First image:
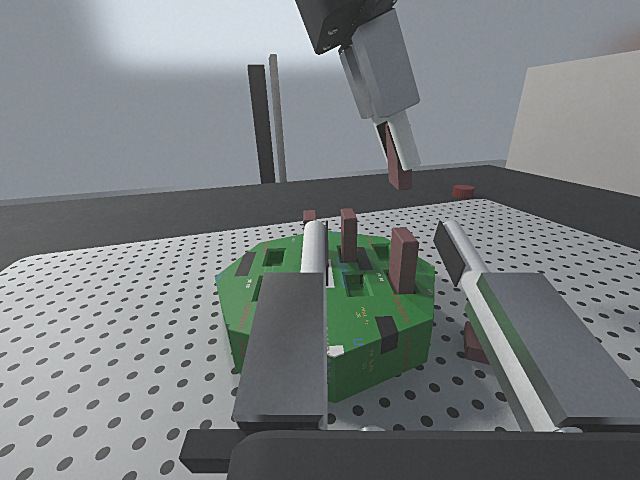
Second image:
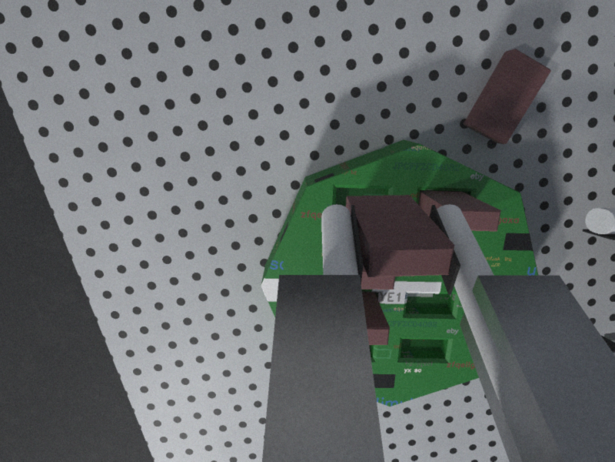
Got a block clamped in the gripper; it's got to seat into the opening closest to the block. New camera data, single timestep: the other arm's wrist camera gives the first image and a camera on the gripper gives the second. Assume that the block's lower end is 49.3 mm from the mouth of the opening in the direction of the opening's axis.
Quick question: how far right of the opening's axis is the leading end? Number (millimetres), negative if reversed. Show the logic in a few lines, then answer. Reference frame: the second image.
Leading end at (376, 206), opening at (362, 201)
Gap along the axis ≈ 49.3 mm
Pushed straight in, it lands at (356, 183)
Its miss has a component of 6.2 px left
Scale that way ≈ 2.05 px/mm
Offset = 6.2 / 2.05 = 3.0 mm
So: -3.0

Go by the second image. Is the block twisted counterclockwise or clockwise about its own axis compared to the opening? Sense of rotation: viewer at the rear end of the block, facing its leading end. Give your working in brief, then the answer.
Across its leading end, its midline runs from (347, 207) to (405, 206)
Matched to the opening, that would run from (347, 206) to (405, 207)
So it's rolled about 2° counterclockwise
So: counterclockwise

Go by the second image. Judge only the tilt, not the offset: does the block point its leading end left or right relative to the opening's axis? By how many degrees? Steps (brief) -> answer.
Leading end at (376, 206)
30 mm back along its center line: (400, 244)
If it were straight, that would be at (396, 230)
The difference has a component of 4.4 px right
At about 3.43 px/mm, that's 4.4 / 3.43 = 1.3 mm
Its rear end leans asin(1.3 / 30) = 2° that way, so its leading end points left
So: 2° left

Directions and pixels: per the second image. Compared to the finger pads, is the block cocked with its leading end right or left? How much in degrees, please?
5° left

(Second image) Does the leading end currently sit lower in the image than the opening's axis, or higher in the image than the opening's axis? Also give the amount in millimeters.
8.8 mm higher

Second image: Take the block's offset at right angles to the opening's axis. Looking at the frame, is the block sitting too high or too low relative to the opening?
Too high

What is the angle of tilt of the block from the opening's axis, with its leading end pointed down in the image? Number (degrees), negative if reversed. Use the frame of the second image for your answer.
-8

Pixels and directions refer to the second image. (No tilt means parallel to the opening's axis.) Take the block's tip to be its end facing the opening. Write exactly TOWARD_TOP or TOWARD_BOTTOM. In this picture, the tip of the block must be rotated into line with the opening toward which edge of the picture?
TOWARD_BOTTOM
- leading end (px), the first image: (400, 185)
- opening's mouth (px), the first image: (384, 251)
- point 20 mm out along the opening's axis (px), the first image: (386, 227)
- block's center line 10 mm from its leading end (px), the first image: (399, 171)
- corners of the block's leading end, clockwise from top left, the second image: (348, 197), (406, 196), (404, 216), (347, 217)
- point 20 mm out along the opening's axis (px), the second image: (369, 211)
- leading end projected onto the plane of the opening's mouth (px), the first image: (395, 249)

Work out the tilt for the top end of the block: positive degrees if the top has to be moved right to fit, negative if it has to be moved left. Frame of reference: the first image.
+7°

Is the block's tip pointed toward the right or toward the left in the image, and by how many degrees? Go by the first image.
Toward the right, 7°
